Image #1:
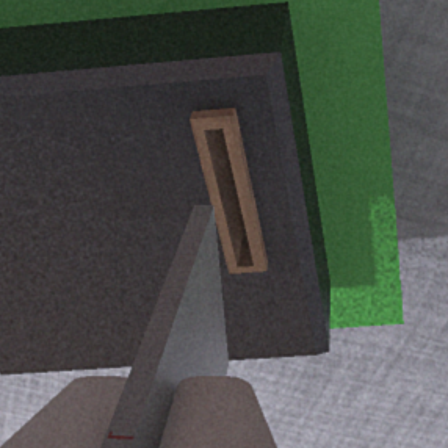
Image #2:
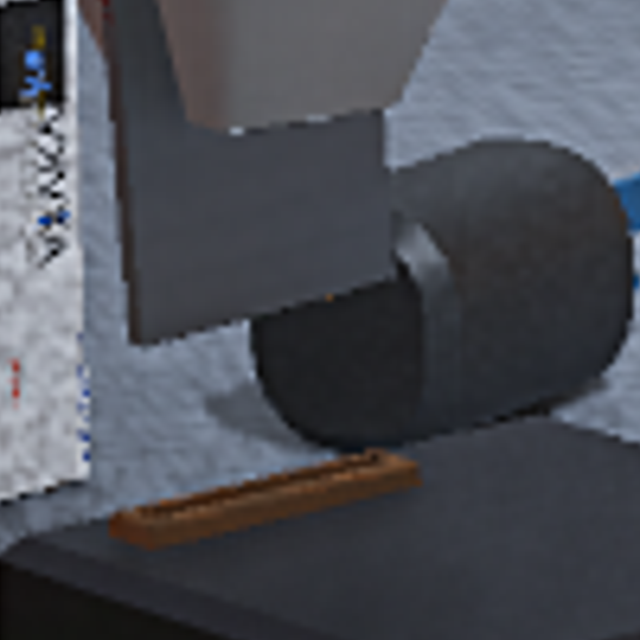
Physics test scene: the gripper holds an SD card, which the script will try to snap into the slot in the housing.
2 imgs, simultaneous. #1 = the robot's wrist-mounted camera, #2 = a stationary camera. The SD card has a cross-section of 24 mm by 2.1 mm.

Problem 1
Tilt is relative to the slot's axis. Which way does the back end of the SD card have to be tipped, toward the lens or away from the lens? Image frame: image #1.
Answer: Away from the lens
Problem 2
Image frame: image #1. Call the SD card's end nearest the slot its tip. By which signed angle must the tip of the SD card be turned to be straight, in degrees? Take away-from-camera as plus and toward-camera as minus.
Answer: -4°
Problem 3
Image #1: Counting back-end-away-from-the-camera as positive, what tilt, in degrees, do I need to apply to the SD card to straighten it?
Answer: 4 degrees
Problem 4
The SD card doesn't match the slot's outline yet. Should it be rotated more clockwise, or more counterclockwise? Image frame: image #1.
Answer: It should be rotated more counterclockwise.
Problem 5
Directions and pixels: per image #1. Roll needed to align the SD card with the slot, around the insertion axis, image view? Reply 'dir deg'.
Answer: ccw 6
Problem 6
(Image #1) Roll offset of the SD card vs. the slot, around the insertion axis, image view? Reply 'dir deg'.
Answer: cw 6
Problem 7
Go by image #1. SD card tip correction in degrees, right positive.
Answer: -4
